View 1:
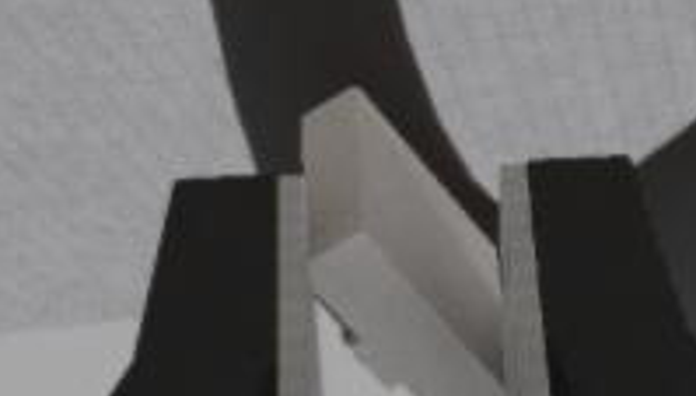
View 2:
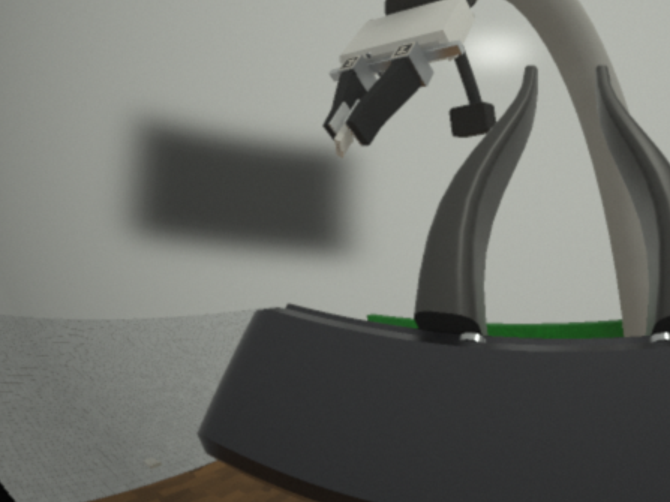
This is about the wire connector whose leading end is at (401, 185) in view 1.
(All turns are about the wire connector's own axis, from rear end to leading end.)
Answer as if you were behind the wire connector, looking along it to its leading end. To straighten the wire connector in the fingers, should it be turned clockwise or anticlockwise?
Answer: clockwise

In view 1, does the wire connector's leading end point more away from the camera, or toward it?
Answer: away

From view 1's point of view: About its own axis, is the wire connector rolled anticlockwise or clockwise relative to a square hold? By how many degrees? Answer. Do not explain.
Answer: 32° anticlockwise
